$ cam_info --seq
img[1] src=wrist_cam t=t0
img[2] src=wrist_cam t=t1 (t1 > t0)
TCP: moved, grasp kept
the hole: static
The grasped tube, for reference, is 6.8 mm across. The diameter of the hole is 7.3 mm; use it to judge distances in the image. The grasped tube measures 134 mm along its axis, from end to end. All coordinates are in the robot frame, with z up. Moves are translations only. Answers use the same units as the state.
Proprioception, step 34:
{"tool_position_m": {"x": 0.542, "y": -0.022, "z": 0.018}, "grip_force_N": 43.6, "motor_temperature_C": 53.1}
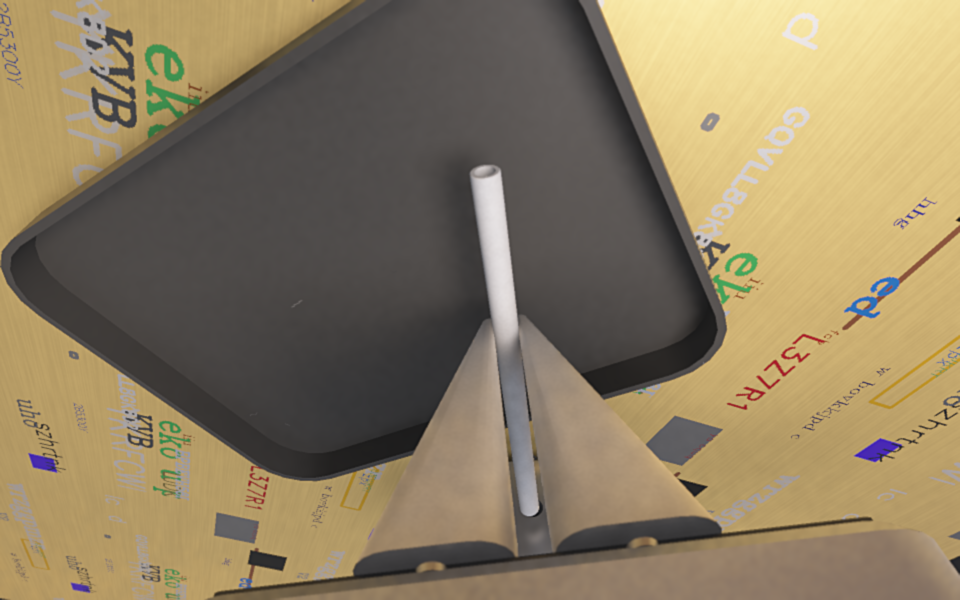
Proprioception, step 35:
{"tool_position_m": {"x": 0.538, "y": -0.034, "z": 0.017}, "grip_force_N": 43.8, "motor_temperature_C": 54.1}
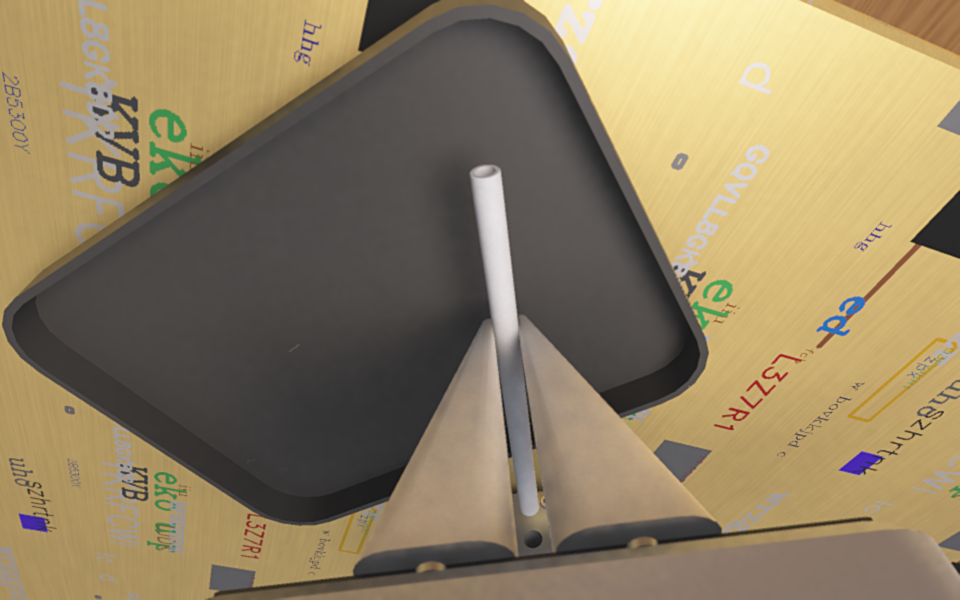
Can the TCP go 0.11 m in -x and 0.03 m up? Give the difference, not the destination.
{"x": -0.110, "y": 0.000, "z": 0.030}
